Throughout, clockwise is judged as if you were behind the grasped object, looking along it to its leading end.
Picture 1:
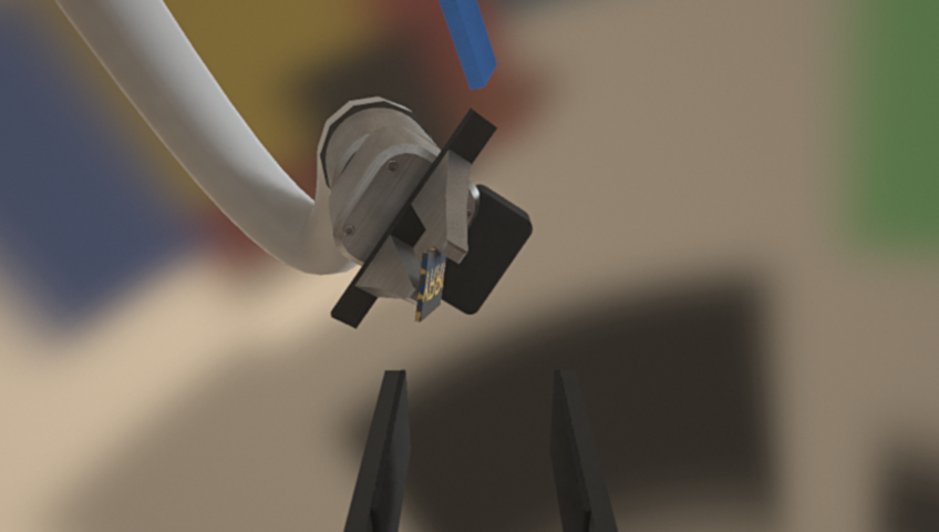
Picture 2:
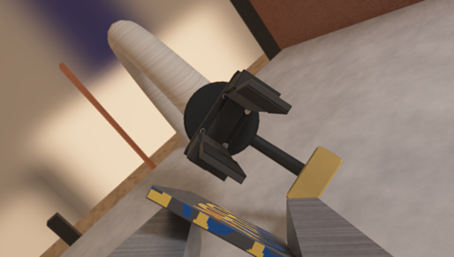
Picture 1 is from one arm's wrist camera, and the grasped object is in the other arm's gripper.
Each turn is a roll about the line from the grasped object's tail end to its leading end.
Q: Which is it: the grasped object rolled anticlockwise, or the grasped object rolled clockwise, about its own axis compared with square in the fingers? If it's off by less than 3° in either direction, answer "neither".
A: clockwise
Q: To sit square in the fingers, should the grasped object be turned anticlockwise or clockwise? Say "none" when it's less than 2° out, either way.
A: anticlockwise
